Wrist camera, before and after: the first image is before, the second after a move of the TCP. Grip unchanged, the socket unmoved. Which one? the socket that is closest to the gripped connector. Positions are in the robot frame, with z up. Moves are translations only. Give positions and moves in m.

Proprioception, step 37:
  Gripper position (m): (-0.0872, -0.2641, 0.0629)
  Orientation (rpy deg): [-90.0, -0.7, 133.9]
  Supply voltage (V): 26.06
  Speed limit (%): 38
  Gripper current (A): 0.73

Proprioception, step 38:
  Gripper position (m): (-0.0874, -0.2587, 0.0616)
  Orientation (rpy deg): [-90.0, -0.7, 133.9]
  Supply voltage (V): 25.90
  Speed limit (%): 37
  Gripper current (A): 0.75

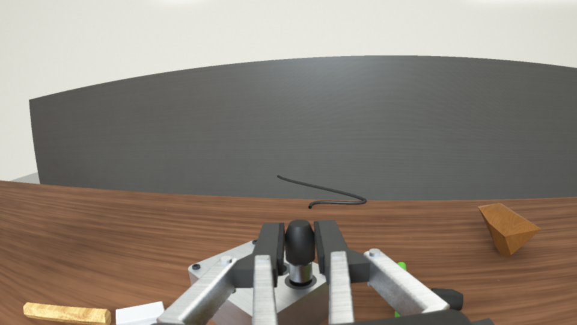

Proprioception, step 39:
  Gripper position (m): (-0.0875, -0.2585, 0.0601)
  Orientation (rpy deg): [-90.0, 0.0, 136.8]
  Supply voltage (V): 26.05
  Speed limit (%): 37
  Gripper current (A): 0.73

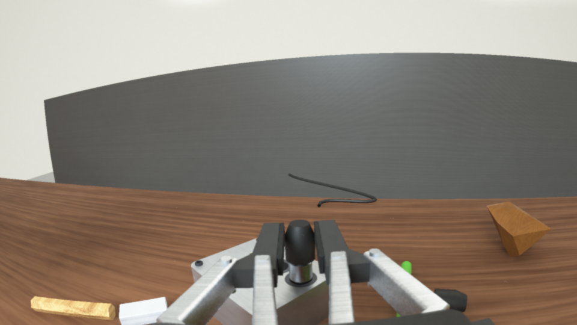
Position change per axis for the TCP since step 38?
(-0.0001, 0.0002, -0.0015)
